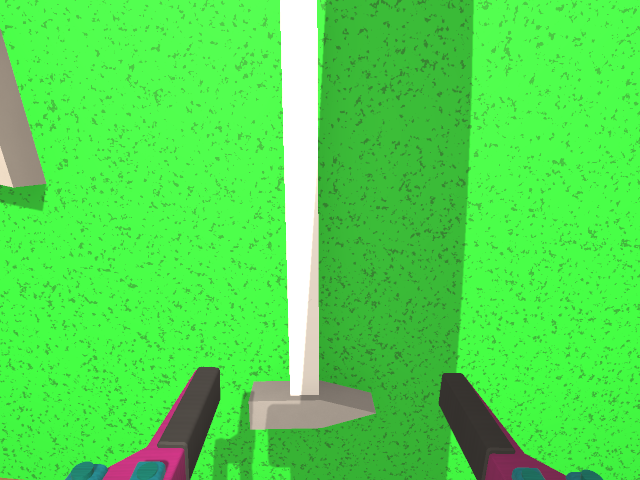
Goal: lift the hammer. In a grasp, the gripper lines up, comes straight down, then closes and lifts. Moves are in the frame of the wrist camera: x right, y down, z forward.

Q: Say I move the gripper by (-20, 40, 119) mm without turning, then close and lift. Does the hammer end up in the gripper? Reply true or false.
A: true

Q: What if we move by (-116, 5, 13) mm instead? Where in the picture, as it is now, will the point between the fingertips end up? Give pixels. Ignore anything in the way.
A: (42, 386)

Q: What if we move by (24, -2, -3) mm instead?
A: (397, 384)

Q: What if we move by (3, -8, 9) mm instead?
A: (337, 357)

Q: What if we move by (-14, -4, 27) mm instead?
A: (297, 352)

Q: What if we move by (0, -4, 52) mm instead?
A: (328, 337)

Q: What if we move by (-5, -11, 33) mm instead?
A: (318, 334)

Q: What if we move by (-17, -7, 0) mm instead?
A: (284, 366)
